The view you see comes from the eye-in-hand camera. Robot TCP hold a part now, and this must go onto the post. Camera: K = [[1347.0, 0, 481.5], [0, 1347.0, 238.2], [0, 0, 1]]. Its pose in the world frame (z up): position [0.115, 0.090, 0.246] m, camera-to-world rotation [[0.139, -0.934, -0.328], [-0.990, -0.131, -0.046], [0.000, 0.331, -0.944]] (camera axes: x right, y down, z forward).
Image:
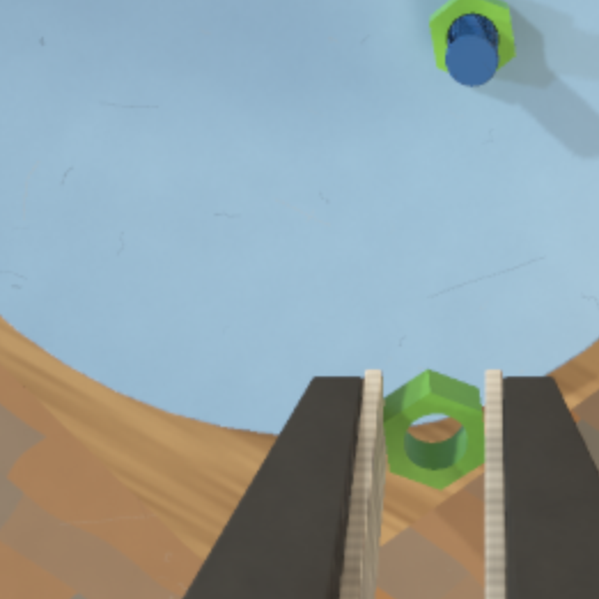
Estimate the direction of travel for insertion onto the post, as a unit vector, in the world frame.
[0.00, 0.00, -1.00]

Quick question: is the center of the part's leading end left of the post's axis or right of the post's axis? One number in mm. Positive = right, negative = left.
-1.8

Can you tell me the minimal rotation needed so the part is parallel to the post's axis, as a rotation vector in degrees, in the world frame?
[-5, 3, 0]

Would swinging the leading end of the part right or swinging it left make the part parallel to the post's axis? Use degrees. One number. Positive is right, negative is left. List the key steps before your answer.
Leading end at x=433, y=415
10 mm back along its center line: x=438, y=470
If it were straight, that would be at x=429, y=464
The difference has a component of 9.0 px right
At about 10.69 px/mm, that's 9.0 / 10.69 = 0.8 mm
Its tail end leans asin(0.8 / 10) = 5° that way, so its leading end points left
=> 5

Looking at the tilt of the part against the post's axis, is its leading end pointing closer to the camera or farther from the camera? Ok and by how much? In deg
Closer, 3°

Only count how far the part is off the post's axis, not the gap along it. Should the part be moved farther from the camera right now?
No

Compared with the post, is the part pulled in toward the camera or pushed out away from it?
Pushed out

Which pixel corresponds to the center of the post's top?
x=472, y=61

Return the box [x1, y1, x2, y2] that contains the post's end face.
[445, 35, 498, 87]

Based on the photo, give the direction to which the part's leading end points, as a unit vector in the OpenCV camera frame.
[-0.08, -0.39, 0.92]

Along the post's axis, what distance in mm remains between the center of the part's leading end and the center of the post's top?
Hard to tell when looking along the axis: probably 22 to 38 mm. A side view would help.

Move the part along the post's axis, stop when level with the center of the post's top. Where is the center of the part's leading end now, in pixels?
x=440, y=320
